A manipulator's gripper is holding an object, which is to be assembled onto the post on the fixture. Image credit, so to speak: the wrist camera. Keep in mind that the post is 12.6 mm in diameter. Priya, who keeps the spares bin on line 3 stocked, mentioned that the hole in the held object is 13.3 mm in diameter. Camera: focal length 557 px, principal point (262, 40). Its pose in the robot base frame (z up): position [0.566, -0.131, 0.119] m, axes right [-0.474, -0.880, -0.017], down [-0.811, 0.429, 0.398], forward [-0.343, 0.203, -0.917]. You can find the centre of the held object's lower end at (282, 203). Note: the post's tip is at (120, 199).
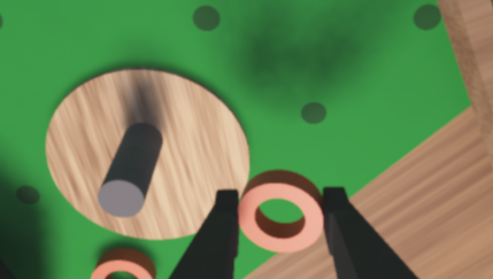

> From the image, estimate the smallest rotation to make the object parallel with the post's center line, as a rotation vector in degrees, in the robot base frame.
[7, -4, 0]
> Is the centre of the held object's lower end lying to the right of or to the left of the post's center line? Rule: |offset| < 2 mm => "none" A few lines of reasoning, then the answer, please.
Leading end at (282, 203), post at (120, 199)
Gap along the axis ≈ 1.6 mm
Pushed straight on, it lands at (282, 199)
Its miss has a component of 159.2 px to the right
Scale that way ≈ 3.72 px/mm
Offset = 159.2 / 3.72 = 42.8 mm
Final answer: right
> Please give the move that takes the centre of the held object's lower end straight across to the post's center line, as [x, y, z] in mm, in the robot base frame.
[20.1, 38.8, 0.0]
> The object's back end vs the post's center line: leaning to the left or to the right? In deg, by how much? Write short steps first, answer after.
Leading end at (282, 203)
10 mm back along its center line: (277, 229)
If it were straight, that would be at (283, 229)
The difference has a component of 5.3 px to the left
At about 3.98 px/mm, that's 5.3 / 3.98 = 1.3 mm
Its back end leans asin(1.3 / 10) = 7° that way, so its leading end points to the right
Final answer: left, 7°
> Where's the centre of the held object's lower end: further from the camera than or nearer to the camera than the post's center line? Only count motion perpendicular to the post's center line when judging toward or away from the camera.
nearer
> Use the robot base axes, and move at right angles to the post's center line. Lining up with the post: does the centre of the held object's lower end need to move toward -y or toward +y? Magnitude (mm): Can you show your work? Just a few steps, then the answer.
Move to the right ≈ -42.8 mm, along [-0.63, -0.78, 0.00]
Move further from the camera ≈ 8.7 mm, along [-0.78, 0.63, 0.00]
y: -42.8 × -0.78 + 8.7 × 0.63 = 38.9 mm
Final answer: +y, 38.9 mm
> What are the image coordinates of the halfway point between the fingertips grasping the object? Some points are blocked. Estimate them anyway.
(280, 208)
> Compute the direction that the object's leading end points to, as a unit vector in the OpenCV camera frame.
[0.15, -0.39, 0.91]
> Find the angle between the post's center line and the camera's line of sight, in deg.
42°
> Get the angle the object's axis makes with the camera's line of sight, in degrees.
40°
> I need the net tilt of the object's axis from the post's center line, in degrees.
8°
